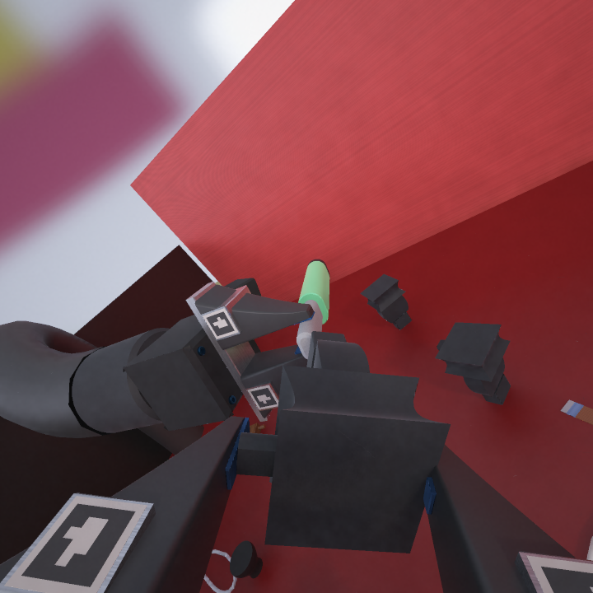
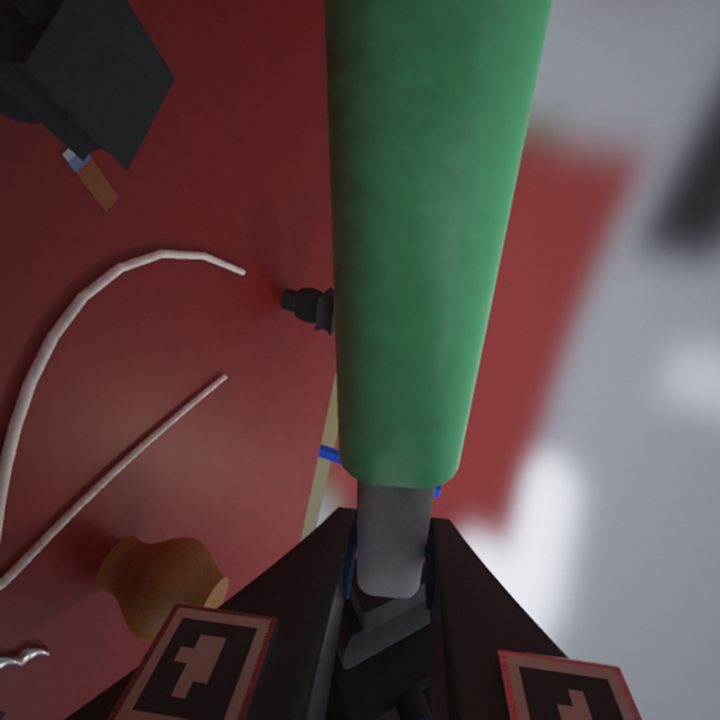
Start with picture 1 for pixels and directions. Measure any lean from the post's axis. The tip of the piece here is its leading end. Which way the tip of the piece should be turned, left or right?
It should be turned to the right.

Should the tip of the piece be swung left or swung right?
It should be swung right.

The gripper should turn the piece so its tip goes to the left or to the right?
So the tip goes to the right.

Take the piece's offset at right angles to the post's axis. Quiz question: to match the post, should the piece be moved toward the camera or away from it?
Away from it

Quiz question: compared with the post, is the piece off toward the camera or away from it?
Toward it

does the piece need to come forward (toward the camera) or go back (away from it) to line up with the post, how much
back, 4.1 mm

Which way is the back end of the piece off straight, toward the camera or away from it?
Toward the camera, by 3°.

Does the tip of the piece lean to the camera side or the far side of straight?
It leans to the far side, by 3°.

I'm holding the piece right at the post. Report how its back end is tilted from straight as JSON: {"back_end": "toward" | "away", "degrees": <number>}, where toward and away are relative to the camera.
{"back_end": "toward", "degrees": 3}

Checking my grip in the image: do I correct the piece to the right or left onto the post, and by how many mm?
Left, 8.1 mm

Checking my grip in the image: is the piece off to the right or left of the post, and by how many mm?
Right, 8.1 mm

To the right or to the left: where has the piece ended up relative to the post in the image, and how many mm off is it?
To the right, 8.1 mm

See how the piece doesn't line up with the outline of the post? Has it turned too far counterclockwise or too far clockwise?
clockwise

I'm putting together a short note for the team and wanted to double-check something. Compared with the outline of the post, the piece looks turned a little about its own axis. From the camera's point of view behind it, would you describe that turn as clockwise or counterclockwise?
Clockwise

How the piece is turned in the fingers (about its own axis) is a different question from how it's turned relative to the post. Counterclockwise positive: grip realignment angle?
+6°

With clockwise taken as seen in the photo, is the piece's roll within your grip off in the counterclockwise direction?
No

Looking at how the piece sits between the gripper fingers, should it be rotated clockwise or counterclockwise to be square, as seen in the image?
Counterclockwise
